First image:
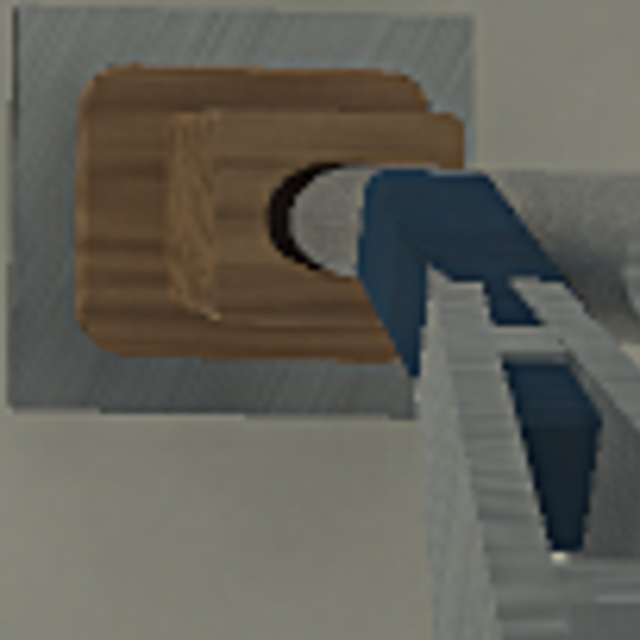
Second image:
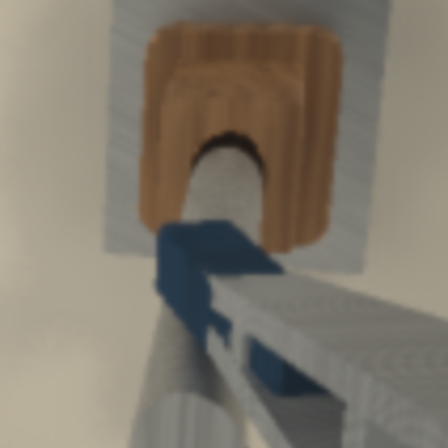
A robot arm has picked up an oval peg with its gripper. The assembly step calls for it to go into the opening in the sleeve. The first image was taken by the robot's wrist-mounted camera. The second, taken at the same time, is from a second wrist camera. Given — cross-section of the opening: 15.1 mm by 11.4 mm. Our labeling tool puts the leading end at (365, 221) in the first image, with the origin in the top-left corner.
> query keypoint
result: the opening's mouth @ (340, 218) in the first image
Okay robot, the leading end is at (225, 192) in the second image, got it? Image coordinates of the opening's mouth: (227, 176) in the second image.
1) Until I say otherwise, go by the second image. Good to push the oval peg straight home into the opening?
Yes. It's lined up and straight, so push it straight in.
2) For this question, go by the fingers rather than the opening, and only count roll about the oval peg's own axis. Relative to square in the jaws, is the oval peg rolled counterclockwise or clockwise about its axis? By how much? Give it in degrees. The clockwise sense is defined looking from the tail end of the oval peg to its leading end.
0 deg
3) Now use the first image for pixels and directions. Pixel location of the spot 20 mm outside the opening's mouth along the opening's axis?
(393, 225)
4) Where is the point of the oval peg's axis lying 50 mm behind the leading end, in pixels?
(535, 244)
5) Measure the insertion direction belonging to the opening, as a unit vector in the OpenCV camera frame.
[-0.03, 0.09, 1.00]
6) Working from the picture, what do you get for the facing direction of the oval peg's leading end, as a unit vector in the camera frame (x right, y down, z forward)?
[-0.03, 0.09, 1.00]
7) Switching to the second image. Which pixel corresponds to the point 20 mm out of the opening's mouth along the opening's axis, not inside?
(221, 214)
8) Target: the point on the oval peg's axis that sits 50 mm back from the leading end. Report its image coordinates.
(206, 314)
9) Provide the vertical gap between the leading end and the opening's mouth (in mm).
9 mm
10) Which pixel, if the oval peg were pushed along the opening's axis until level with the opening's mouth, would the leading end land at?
(227, 175)
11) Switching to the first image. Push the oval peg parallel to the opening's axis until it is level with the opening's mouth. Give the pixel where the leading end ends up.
(342, 218)
